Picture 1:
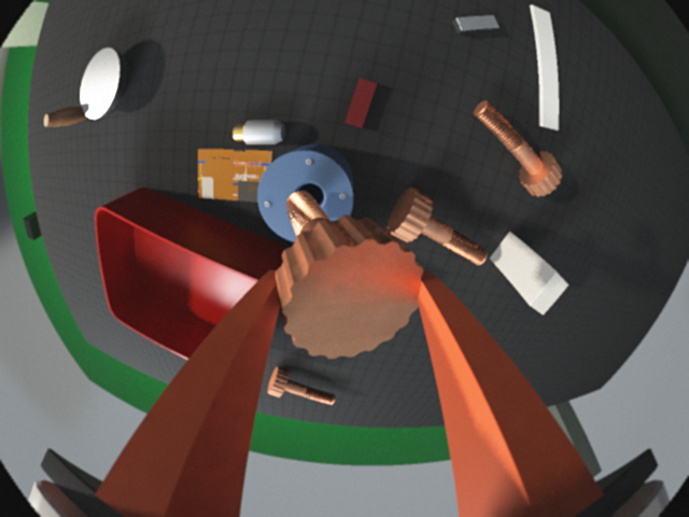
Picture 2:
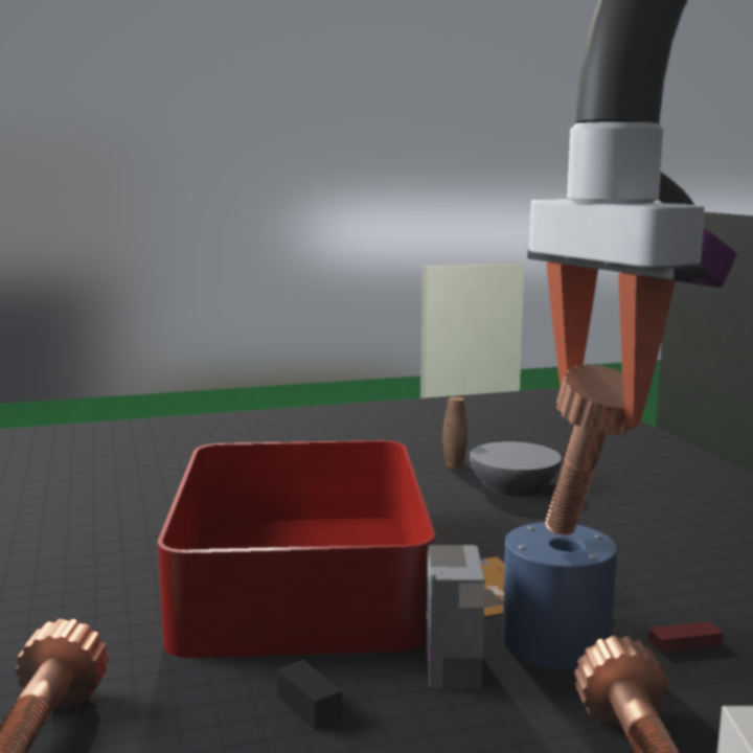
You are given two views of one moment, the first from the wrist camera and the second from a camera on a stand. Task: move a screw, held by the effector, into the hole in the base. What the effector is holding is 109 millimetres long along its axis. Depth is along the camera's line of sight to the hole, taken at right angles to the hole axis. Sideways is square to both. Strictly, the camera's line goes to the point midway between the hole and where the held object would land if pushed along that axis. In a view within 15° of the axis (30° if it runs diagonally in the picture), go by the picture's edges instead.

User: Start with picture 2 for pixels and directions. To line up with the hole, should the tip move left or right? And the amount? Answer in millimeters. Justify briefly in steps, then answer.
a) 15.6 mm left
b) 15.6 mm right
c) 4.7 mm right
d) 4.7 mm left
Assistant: Tip at (560, 526), hole at (566, 544)
Gap along the axis ≈ 10.7 mm
Pushed straight in, it lands at (559, 542)
Its miss has a component of 7.4 px left
Scale that way ≈ 1.58 px/mm
Offset = 7.4 / 1.58 = 4.7 mm
=> c

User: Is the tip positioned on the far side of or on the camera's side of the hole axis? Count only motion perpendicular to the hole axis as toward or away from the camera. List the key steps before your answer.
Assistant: Picture 2: tip at (560, 526), hole at (566, 544)
Picture 1: tip at (300, 204), hole at (309, 197)
Let g be the gap along the axis, d the offset away from picture 2's camera, and s the offset to the right in picture 2
s ≈ -4.7 mm
In picture 2 it looks 11.0 mm out along the axis: 0.92 g + 0.39 d = 11.0
In picture 1 it looks -3.5 mm across the axis (right is positive): -0.99 d + 0.17 s = -3.5
Solving: g = 10.8 mm, d = 2.7 mm
=> far side

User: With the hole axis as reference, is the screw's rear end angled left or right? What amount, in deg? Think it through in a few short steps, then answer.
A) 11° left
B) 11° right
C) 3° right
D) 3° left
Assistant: Tip at (560, 526)
50 mm back along its center line: (579, 465)
If it were straight, that would be at (563, 452)
The difference has a component of 16.1 px right
At about 1.63 px/mm, that's 16.1 / 1.63 = 9.9 mm
Its rear end leans asin(9.9 / 50) = 11° that way, so its tip points left
=> B

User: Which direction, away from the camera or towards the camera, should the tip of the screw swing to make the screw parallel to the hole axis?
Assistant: towards

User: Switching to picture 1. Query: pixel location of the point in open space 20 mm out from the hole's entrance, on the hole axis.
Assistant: (305, 205)

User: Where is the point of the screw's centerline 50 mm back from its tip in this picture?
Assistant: (316, 233)

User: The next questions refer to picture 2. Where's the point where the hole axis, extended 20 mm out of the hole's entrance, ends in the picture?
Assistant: (568, 515)

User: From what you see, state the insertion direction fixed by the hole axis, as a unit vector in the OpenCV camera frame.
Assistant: [0.00, 0.97, 0.22]

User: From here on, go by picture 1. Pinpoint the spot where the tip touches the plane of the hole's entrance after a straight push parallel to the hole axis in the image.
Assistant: (302, 199)
